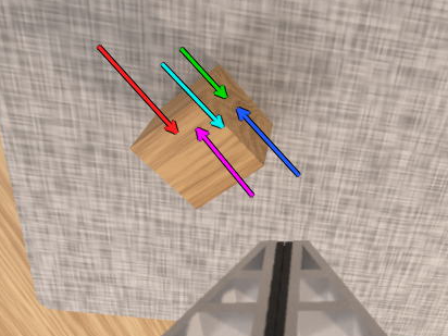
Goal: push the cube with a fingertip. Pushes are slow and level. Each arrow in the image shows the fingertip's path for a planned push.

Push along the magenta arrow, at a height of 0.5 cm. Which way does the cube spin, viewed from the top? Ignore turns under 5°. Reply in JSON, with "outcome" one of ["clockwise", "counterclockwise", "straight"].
{"outcome": "clockwise"}
